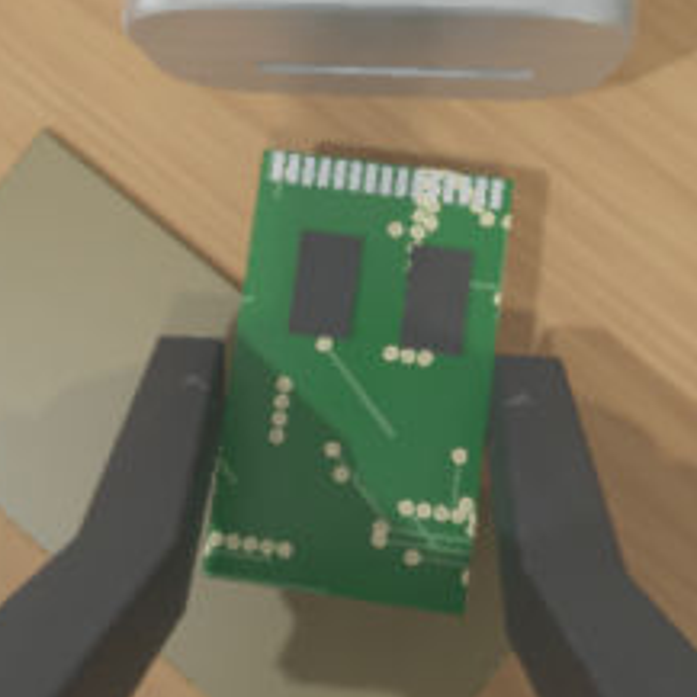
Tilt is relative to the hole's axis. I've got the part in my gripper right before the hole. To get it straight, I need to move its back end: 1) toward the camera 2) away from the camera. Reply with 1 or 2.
2

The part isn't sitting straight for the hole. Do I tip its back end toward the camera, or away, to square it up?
Away

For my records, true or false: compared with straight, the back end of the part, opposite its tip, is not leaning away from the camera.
True

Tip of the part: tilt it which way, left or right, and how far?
5° to the left

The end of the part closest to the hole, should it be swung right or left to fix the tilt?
It should be swung left.

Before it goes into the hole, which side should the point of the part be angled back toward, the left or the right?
It should be angled back toward the left.

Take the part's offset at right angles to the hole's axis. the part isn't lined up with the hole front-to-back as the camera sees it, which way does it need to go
forward, toward the camera

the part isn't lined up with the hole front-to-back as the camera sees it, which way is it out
back, away from the camera
